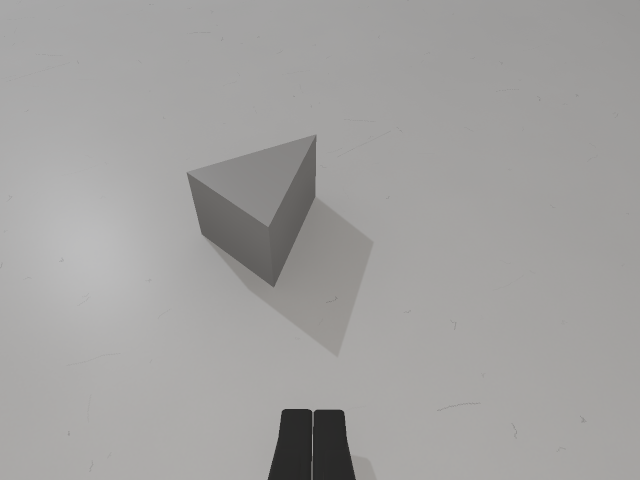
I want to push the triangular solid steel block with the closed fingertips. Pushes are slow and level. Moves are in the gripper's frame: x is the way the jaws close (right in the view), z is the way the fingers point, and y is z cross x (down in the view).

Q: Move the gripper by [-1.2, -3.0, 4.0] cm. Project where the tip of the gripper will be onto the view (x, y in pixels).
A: [276, 259]

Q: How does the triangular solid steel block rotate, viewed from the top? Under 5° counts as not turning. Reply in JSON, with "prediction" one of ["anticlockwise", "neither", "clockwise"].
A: {"prediction": "neither"}
